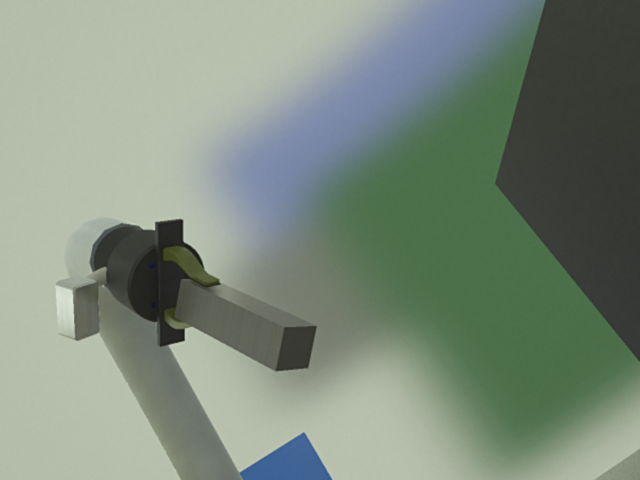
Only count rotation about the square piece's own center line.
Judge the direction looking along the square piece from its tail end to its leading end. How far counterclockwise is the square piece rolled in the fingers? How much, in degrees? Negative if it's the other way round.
+12
